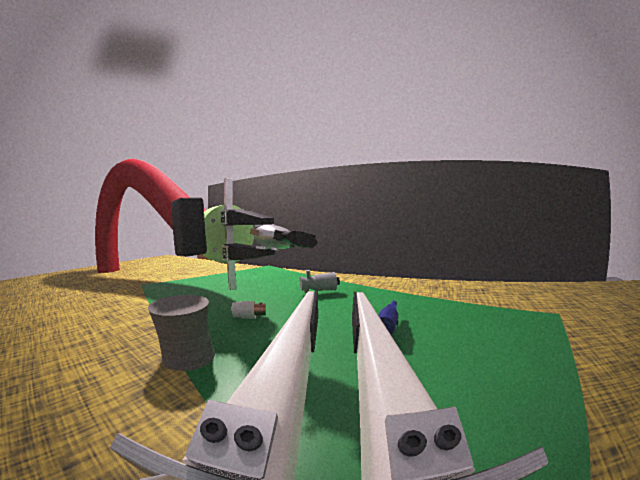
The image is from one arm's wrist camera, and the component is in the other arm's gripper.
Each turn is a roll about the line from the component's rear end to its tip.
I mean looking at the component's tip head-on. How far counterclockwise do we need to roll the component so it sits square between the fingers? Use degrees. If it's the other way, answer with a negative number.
+16
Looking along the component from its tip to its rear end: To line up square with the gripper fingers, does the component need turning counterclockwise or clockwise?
Counterclockwise
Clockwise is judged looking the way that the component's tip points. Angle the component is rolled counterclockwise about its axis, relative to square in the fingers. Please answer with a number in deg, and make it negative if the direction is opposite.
+16
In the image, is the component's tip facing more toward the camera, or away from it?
Toward
